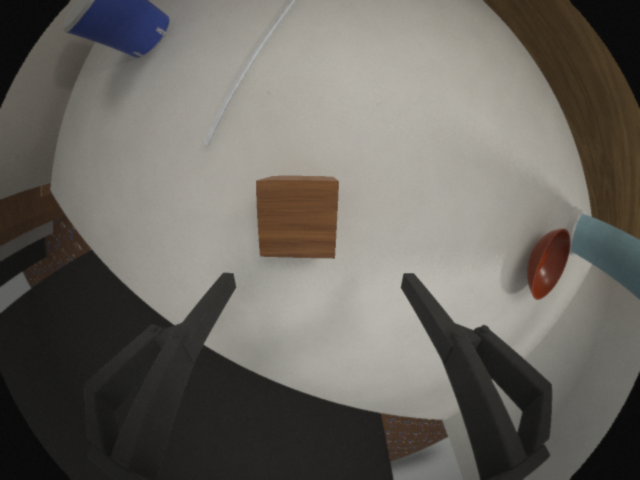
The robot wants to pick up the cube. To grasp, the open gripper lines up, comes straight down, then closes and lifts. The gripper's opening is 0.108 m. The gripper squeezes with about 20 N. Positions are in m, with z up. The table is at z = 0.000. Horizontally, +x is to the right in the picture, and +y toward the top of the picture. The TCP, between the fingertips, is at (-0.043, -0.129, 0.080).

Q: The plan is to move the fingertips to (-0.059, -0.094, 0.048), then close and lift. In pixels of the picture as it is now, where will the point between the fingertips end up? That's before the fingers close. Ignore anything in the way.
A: (296, 215)

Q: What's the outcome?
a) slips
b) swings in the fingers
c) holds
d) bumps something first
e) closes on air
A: c

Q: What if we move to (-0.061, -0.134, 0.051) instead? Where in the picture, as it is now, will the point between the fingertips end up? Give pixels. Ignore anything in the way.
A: (295, 267)

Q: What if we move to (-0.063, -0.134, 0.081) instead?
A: (287, 288)

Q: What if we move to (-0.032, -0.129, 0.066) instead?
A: (334, 271)

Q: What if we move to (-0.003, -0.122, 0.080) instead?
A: (382, 272)
